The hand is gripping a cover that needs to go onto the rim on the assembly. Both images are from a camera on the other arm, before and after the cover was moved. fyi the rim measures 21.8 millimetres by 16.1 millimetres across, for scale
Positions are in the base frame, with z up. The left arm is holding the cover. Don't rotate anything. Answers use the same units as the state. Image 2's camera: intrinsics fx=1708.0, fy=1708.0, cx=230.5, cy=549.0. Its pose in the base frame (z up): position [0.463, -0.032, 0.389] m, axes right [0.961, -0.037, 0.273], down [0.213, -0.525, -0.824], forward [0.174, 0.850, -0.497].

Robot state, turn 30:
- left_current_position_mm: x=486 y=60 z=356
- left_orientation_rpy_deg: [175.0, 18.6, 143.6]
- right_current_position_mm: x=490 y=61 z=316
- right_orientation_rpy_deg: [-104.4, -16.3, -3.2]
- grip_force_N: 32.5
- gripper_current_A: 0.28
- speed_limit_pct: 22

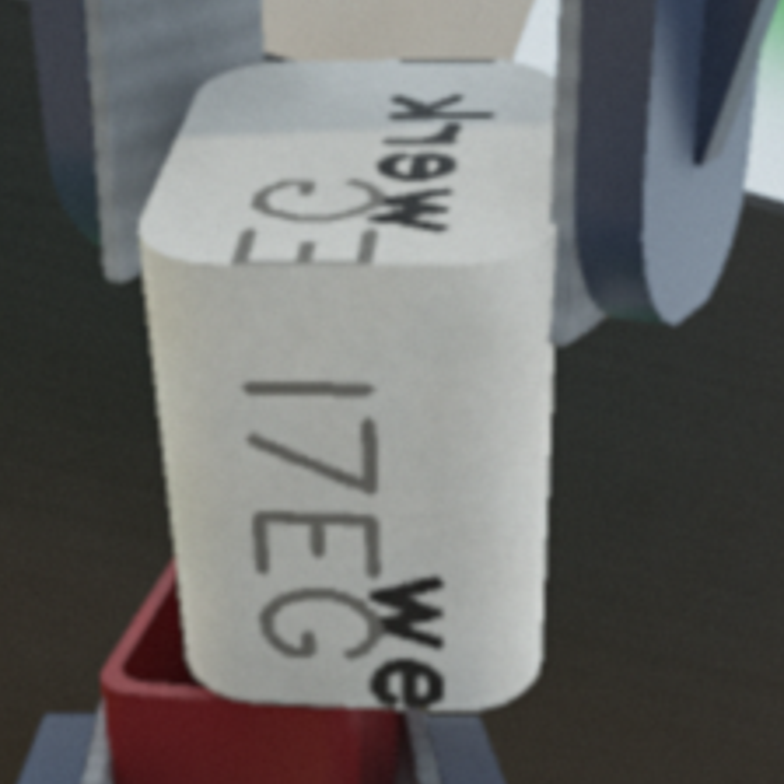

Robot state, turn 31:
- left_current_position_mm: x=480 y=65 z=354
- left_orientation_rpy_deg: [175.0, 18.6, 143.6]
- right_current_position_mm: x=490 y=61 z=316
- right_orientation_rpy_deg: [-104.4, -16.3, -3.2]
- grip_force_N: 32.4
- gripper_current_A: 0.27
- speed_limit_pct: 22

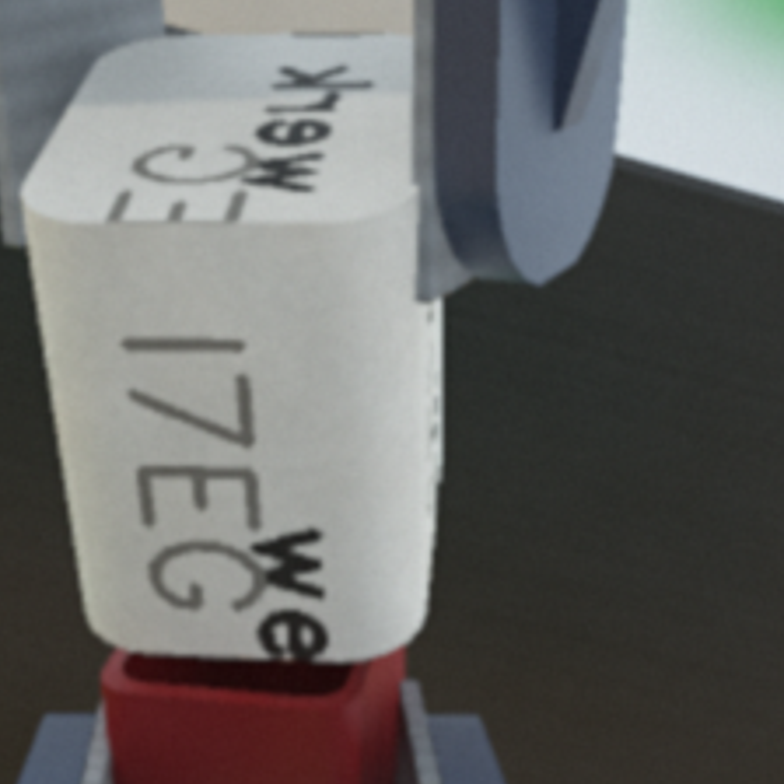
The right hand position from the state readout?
x=490 y=61 z=316
